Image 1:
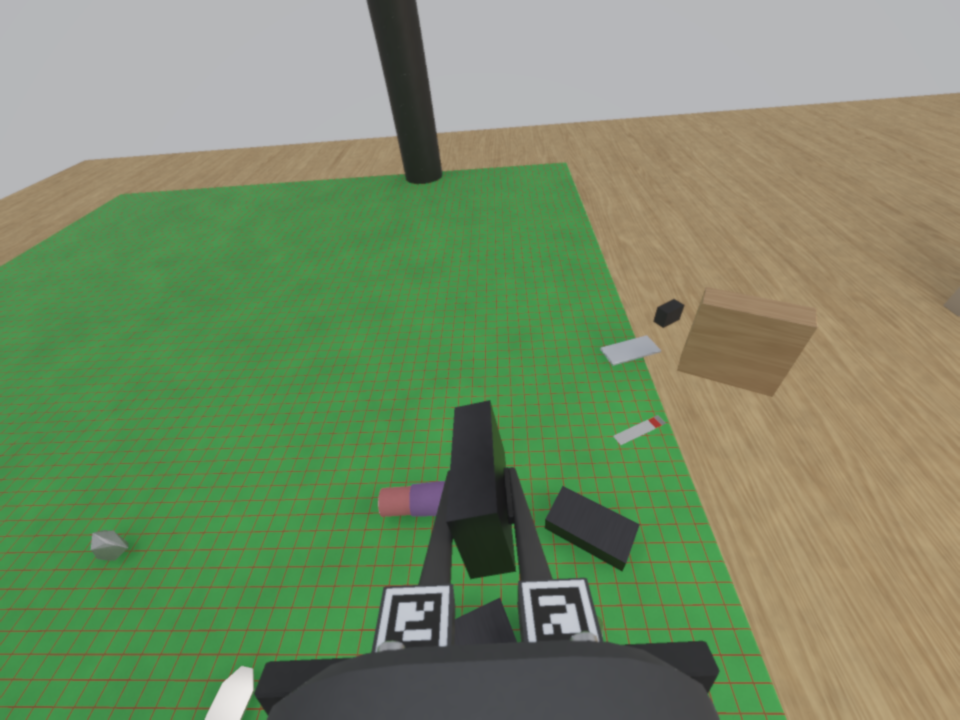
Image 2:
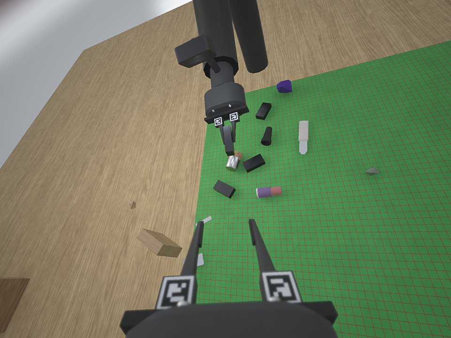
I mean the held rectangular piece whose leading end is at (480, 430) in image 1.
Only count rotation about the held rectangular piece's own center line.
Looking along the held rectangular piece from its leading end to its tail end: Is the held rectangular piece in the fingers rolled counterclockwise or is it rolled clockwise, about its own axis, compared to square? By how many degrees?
12.0 deg clockwise
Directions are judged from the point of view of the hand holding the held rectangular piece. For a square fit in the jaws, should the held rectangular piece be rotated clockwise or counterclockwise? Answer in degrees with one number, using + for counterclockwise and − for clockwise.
-12.0
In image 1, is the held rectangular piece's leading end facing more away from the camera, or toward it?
away
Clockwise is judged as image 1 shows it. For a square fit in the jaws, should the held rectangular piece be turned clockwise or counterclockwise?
clockwise
